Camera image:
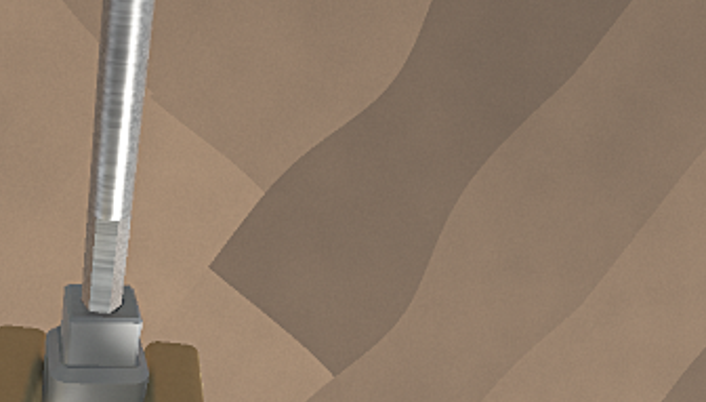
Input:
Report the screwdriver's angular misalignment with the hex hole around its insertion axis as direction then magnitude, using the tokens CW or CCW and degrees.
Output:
CW 13
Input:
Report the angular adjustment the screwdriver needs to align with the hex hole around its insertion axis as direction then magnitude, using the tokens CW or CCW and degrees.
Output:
CCW 13
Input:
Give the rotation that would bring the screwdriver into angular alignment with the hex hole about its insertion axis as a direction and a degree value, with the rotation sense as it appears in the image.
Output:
anticlockwise 13 deg
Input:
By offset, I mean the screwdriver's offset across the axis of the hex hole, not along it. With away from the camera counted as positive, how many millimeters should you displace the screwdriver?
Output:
2.3 mm
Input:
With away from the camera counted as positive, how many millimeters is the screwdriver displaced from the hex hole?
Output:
-2.3 mm
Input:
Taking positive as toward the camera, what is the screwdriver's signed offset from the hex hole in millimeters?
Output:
+2.3 mm
